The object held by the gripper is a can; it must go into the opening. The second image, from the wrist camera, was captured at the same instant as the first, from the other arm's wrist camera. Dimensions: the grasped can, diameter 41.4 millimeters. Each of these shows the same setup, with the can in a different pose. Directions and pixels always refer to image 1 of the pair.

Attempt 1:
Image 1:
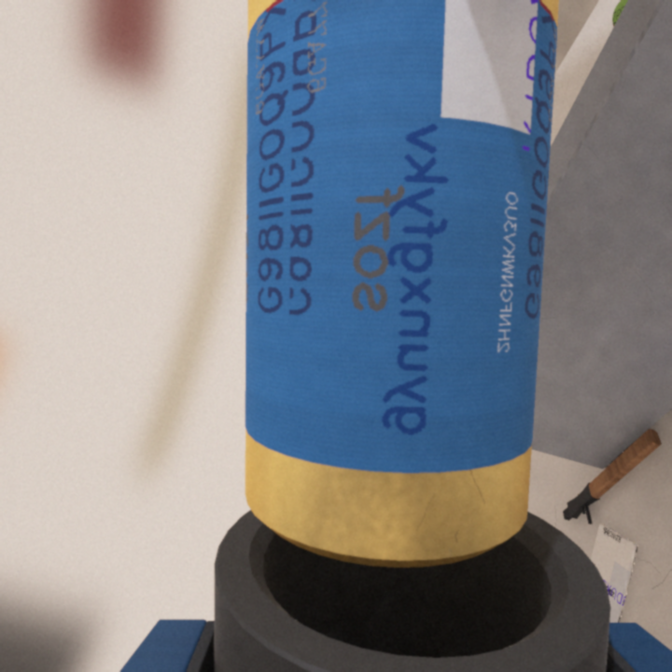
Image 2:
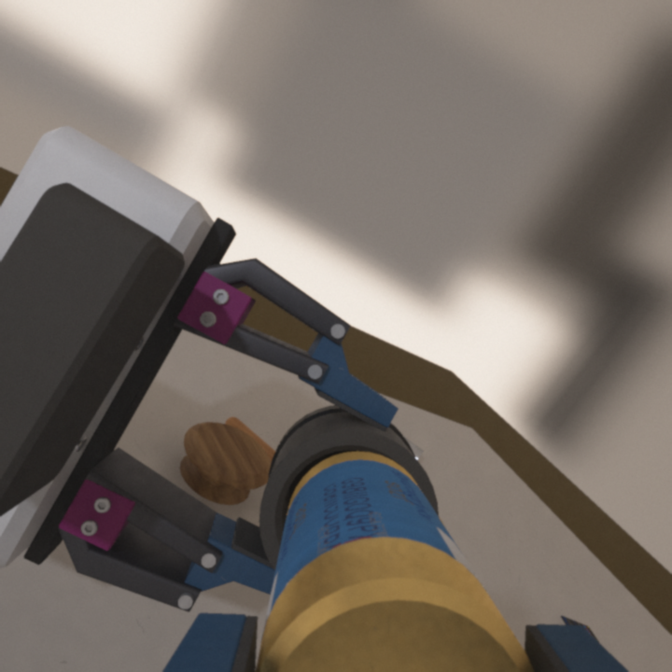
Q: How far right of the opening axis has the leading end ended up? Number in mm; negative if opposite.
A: -3.3
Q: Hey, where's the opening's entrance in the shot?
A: [402, 545]
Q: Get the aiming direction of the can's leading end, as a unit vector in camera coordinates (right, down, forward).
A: [-0.02, 1.00, 0.09]

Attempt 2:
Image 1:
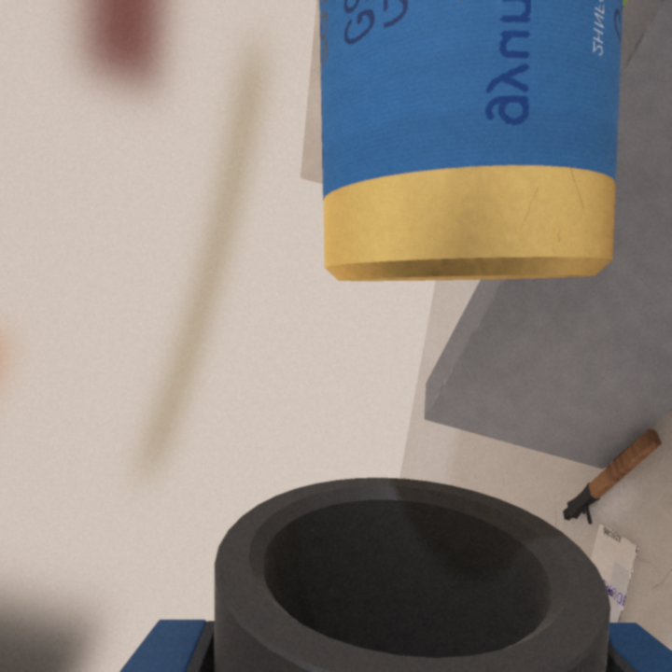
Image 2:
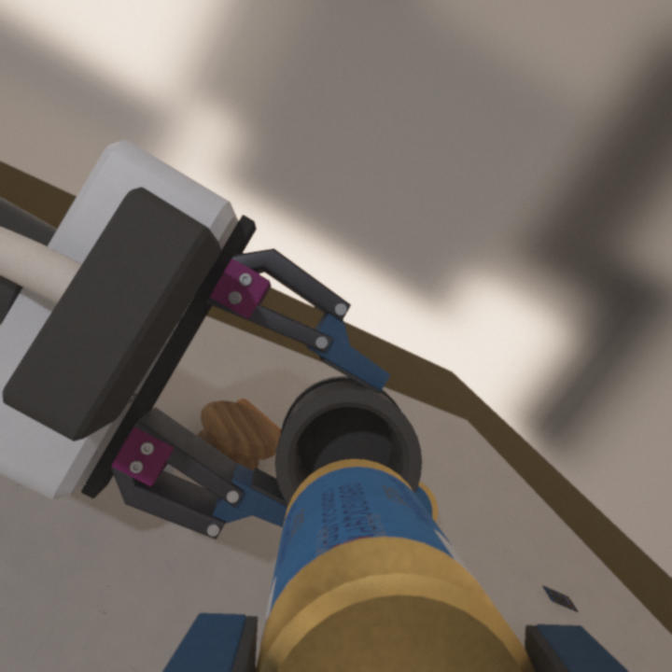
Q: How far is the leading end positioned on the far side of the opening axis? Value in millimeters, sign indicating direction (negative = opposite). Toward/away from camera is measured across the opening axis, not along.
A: 5.5
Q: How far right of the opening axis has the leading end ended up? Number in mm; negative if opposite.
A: 6.9
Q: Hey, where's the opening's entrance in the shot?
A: [402, 545]
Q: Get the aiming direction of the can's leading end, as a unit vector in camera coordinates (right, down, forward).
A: [0.02, 1.00, 0.10]

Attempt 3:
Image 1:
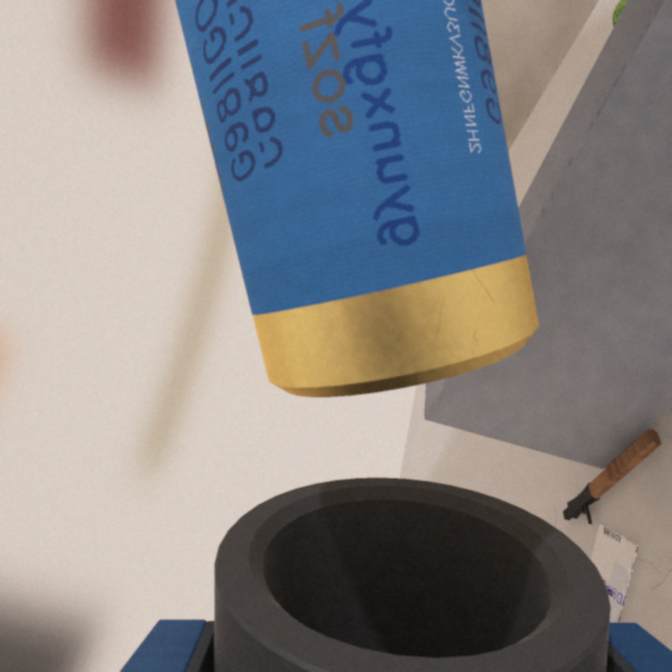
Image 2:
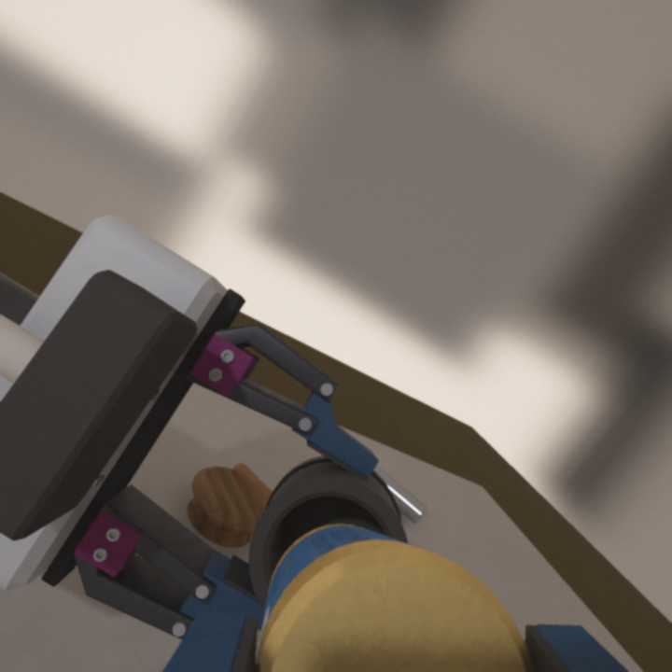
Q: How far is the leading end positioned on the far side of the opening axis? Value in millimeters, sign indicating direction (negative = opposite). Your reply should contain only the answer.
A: 3.8
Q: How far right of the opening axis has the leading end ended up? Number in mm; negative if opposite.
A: -1.3
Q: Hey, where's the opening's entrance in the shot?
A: [402, 545]
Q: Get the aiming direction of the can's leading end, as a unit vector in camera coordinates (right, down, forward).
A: [0.22, 0.97, 0.11]
